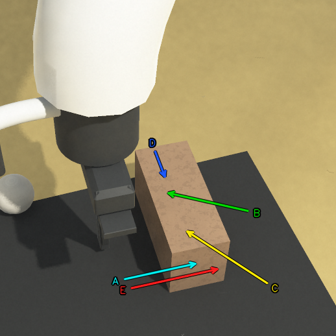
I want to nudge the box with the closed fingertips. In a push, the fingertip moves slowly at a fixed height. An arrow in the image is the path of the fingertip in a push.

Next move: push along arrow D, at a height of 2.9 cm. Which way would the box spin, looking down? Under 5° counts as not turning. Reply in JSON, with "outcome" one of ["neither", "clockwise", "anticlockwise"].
{"outcome": "neither"}
